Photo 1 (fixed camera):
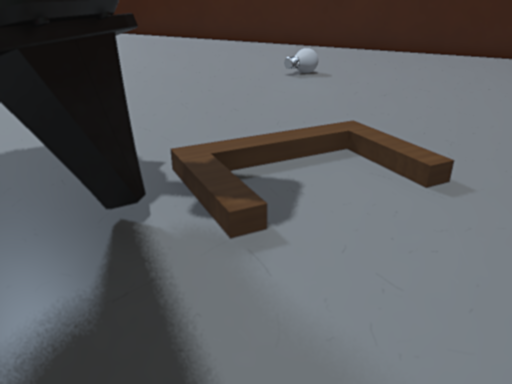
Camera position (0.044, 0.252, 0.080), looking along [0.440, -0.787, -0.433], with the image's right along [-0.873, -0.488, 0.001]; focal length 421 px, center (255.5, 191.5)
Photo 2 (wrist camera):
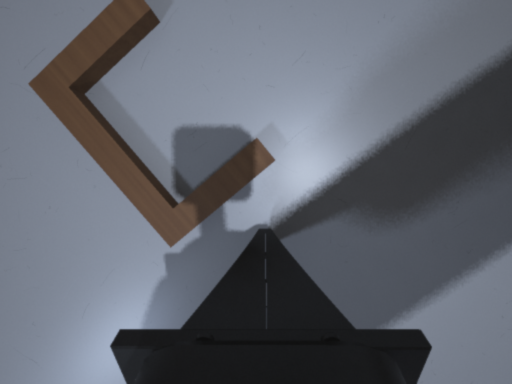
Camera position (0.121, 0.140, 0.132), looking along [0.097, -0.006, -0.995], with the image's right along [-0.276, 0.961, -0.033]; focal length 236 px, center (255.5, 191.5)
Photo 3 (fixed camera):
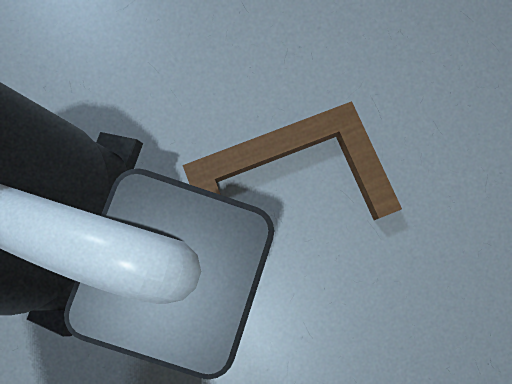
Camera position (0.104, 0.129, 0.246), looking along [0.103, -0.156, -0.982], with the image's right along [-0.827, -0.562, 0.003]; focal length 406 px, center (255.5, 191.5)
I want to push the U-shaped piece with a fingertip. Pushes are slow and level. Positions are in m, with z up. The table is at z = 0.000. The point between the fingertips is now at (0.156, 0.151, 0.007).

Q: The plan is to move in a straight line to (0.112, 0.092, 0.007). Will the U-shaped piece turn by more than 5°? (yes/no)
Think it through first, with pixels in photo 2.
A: The push goes from (265, 239) to (180, 129).
In photo 2, it goes mostly up.
The center of mass is at (142, 136).
The push's line passes right of the center of mass.
Pushing up, right of the center of mass, turns it counterclockwise.
Answer: yes

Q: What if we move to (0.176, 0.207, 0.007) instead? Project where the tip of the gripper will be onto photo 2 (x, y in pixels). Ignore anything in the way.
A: (352, 301)

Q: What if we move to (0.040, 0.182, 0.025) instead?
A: (415, 11)
